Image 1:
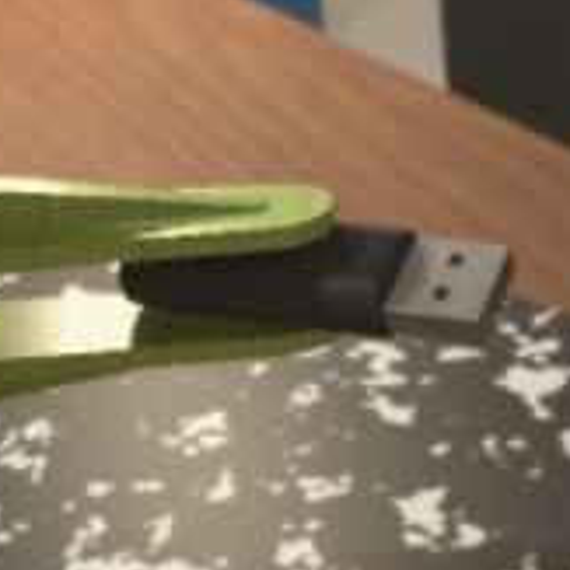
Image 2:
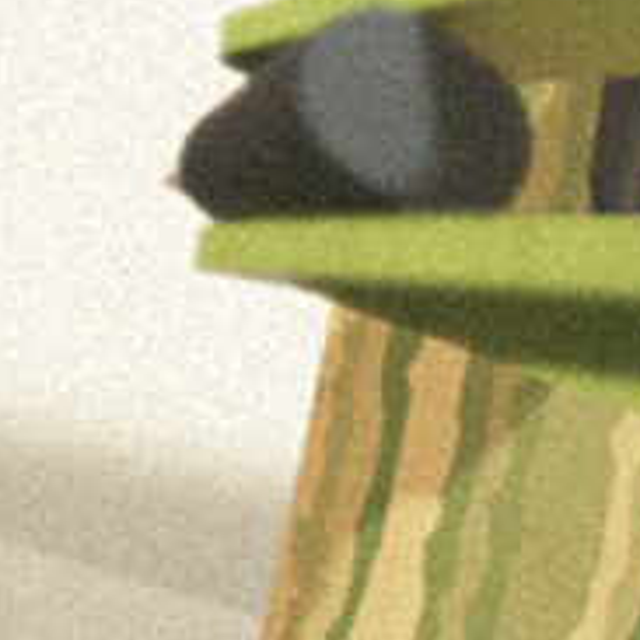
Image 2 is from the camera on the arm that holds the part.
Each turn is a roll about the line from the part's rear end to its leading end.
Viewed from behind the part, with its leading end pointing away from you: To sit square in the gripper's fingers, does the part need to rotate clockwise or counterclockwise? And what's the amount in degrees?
Counterclockwise, 23 degrees

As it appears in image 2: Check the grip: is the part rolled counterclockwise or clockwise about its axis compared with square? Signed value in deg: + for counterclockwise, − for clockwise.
-23

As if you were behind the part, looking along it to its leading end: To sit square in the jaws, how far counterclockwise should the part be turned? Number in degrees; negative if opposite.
23
